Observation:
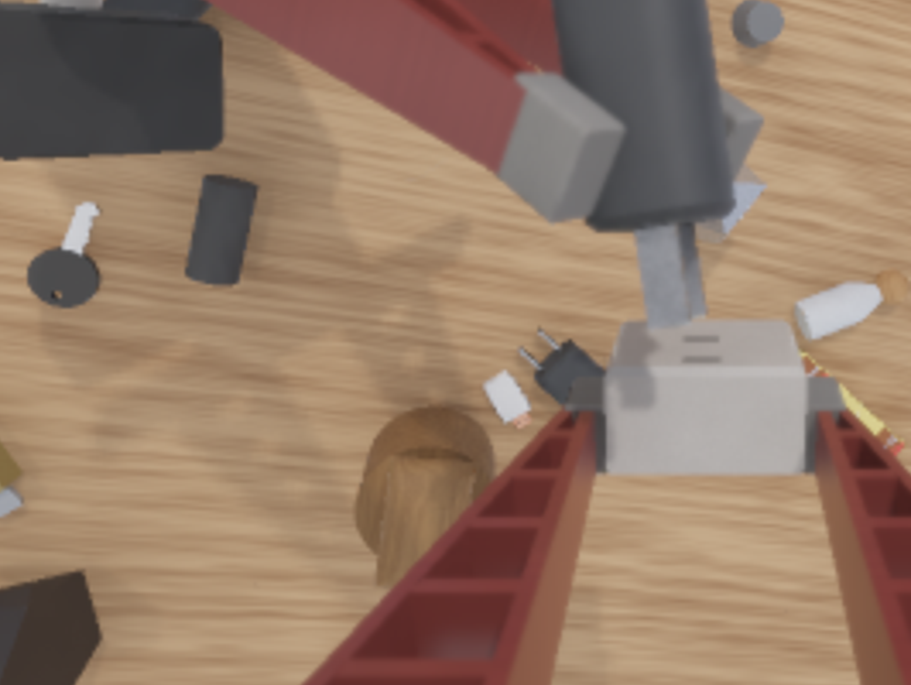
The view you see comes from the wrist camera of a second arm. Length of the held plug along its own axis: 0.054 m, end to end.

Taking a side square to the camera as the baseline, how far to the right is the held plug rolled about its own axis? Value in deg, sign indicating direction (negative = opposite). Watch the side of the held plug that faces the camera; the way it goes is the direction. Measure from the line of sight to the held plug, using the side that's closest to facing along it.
-13
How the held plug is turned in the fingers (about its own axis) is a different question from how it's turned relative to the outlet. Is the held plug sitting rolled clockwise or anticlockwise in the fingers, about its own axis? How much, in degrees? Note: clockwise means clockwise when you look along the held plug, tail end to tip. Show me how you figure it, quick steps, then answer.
Across its tip, its midline runs from x=659, y=325 to x=699, y=320
Square in the fingers, that would run from x=663, y=324 to x=695, y=321
So it's rolled about 25° anticlockwise
Answer: 25 degrees anticlockwise
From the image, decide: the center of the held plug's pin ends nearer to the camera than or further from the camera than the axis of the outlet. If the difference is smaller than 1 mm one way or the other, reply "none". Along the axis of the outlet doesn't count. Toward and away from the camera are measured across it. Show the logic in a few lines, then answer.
Tip at x=679, y=322, outlet at x=701, y=349
Gap along the axis ≈ 18.5 mm
Pushed straight in, it lands at x=680, y=434
Its miss has a component of 83.6 px nearer to the camera
Scale that way ≈ 2.02 px/mm
Offset = 83.6 / 2.02 = 41.4 mm
Answer: Nearer
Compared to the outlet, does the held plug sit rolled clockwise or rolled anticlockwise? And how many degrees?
10 degrees clockwise
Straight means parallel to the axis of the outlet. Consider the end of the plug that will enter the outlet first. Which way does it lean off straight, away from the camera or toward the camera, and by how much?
Toward the camera, 13°
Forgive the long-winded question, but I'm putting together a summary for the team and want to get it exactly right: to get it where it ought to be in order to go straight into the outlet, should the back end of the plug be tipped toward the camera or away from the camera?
Toward
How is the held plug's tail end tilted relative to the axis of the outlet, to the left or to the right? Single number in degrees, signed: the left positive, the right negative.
8
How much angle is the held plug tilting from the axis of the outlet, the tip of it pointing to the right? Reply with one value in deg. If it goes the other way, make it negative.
8
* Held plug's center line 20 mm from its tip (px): x=660, y=193
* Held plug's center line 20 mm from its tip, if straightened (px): x=678, y=193
